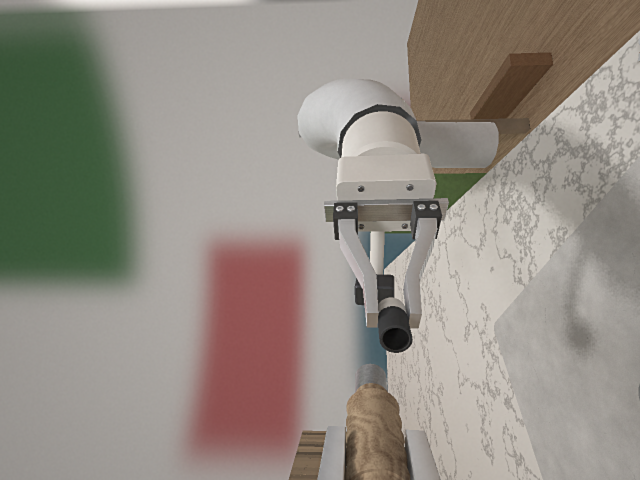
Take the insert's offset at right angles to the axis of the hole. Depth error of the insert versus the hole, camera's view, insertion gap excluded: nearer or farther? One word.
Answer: nearer

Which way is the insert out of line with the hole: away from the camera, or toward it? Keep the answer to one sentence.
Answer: It is out of line toward the camera.

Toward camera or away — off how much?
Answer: 3 mm toward the camera.

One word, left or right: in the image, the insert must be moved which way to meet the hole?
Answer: right
